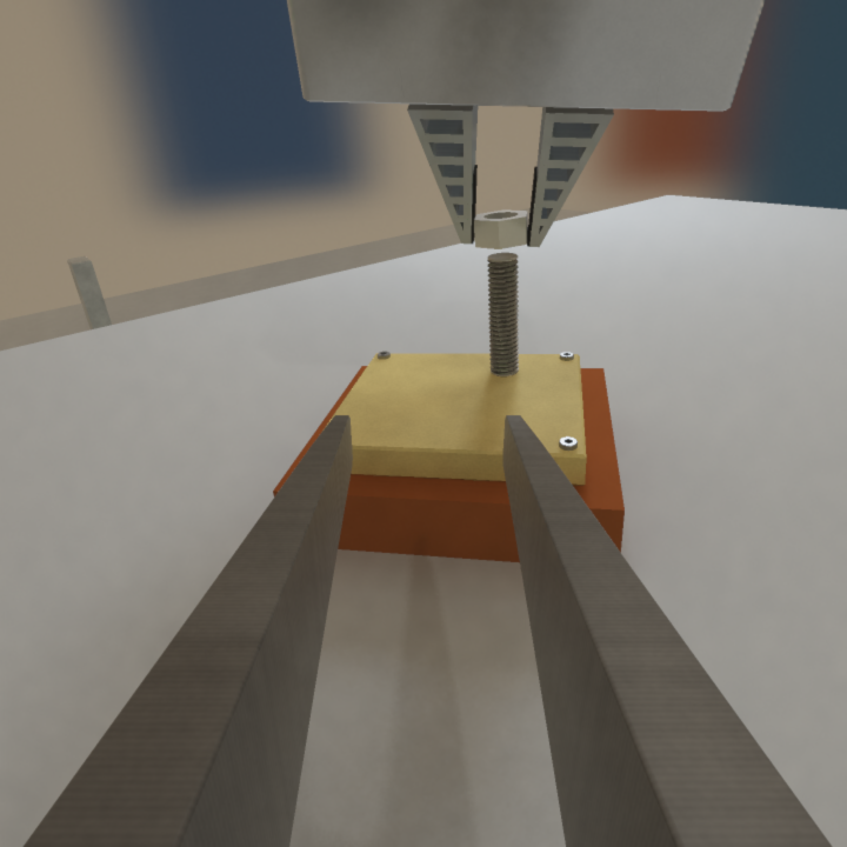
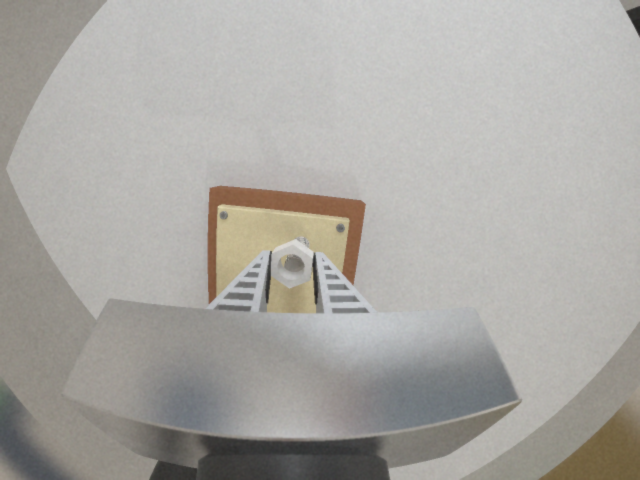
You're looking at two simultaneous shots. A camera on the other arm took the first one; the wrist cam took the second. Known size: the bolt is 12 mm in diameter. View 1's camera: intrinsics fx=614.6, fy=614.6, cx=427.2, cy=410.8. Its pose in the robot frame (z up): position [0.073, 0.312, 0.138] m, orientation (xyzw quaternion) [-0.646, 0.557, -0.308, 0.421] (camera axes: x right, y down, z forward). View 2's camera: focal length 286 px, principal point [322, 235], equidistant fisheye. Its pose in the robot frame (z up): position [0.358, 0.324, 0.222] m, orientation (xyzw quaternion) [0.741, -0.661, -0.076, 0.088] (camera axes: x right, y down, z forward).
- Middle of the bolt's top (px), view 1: [502, 255]
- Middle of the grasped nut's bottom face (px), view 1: [502, 242]
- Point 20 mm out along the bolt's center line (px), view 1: [501, 200]
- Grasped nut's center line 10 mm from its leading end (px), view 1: [500, 215]
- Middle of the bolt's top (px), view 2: [294, 268]
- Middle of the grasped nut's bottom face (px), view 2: [293, 260]
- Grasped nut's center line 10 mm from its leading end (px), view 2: [291, 266]
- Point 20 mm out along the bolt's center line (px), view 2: [290, 283]
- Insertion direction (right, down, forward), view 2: [0.00, -0.23, 0.97]
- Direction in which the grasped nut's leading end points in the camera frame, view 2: [0.02, -0.24, 0.97]
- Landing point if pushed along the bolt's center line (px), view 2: [294, 257]
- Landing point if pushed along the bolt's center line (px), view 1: [502, 252]
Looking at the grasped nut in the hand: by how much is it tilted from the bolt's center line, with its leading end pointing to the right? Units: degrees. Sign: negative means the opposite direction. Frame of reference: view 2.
1
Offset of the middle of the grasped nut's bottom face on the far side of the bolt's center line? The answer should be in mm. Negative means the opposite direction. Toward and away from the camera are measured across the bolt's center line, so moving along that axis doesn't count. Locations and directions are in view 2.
-5.5
